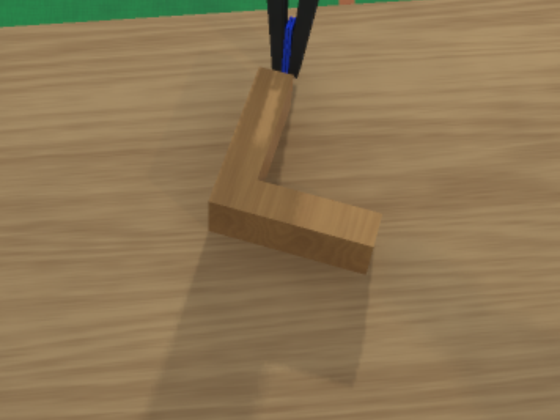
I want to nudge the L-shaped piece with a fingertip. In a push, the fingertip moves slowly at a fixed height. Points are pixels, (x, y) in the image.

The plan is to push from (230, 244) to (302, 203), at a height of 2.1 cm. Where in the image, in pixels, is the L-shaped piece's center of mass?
(276, 182)

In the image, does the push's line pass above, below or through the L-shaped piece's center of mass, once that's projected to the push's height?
Below it

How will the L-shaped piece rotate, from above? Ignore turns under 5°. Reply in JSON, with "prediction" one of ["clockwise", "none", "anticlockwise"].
{"prediction": "anticlockwise"}
